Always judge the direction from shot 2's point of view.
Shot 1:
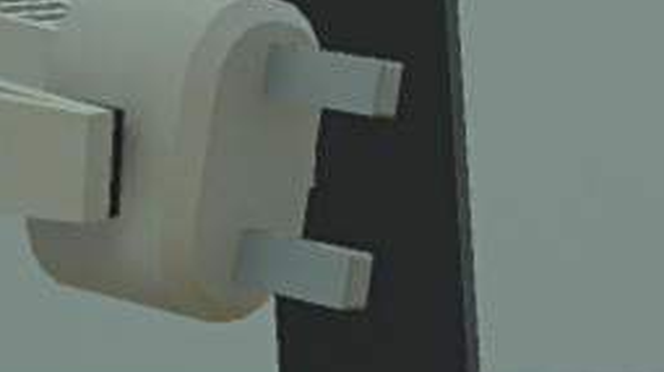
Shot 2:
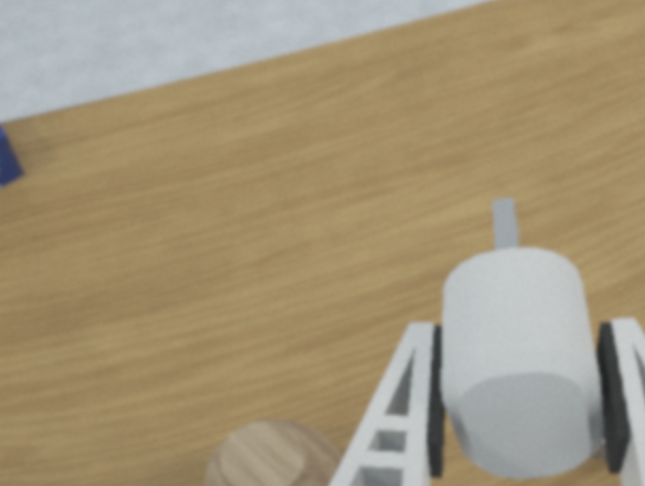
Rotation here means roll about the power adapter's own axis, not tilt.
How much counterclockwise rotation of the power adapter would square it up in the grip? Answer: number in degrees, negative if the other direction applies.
-9
